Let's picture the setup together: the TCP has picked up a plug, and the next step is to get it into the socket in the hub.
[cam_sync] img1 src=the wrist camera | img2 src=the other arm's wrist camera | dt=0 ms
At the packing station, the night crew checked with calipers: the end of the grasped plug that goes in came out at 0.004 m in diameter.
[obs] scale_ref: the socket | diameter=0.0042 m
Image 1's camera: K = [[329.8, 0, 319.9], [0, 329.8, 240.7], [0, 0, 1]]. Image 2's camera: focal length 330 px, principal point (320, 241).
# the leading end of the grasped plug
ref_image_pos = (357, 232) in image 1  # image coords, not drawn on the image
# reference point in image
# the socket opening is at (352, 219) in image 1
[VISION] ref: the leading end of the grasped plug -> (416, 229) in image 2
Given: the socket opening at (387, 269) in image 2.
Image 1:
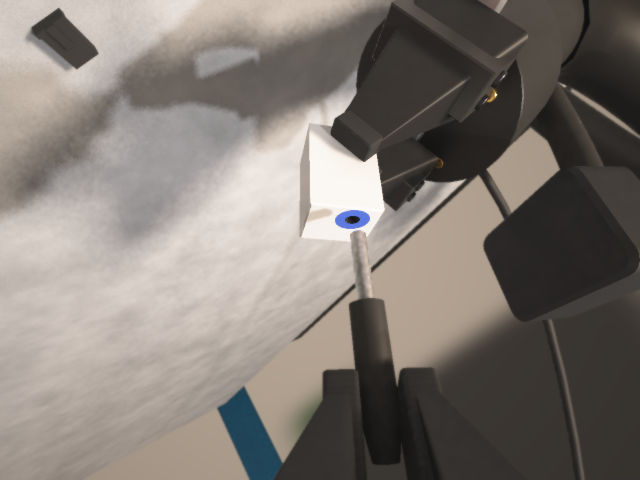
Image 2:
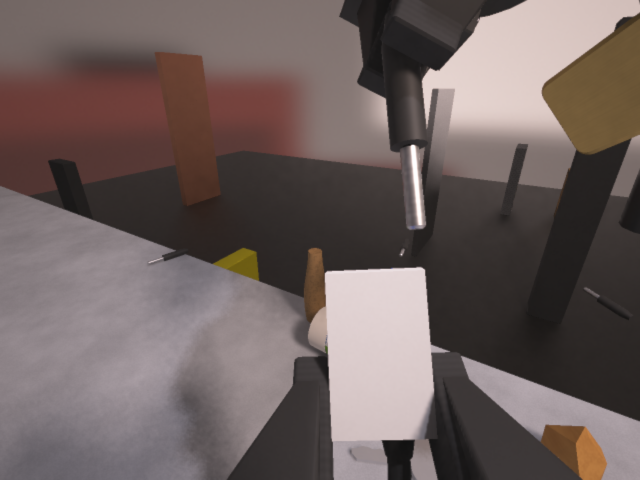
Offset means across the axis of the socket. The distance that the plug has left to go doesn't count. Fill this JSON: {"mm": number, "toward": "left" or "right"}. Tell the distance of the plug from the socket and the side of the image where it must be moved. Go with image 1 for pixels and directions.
{"mm": 1.0, "toward": "left"}

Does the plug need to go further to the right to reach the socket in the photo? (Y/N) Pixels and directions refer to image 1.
N

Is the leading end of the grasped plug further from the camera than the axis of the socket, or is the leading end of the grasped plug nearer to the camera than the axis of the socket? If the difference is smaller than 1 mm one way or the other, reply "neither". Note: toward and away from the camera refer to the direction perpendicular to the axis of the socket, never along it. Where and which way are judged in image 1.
nearer

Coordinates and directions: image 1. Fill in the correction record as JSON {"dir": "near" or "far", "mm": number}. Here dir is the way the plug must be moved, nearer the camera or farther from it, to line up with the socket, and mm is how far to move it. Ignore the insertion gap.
{"dir": "far", "mm": 7.0}

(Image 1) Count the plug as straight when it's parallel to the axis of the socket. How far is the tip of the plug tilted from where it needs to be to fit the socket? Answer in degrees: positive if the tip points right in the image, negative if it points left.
-2°

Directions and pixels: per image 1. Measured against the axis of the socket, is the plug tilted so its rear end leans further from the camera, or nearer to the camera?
further

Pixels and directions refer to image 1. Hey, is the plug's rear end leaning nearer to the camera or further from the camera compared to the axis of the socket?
further
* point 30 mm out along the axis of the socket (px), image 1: (361, 327)
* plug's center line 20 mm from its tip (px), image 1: (367, 312)
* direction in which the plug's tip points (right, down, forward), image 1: [-0.06, -0.89, 0.45]
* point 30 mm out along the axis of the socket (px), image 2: (378, 130)
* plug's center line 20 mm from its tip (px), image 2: (408, 137)
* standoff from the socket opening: 8.3 mm
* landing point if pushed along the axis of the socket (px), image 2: (419, 268)
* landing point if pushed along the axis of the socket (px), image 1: (354, 205)

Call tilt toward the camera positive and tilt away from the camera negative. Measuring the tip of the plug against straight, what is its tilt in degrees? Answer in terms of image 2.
-3°

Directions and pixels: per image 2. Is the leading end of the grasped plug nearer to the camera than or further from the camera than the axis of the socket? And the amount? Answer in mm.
2.7 mm further

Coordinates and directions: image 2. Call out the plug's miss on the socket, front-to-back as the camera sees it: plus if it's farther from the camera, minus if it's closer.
+2.7 mm
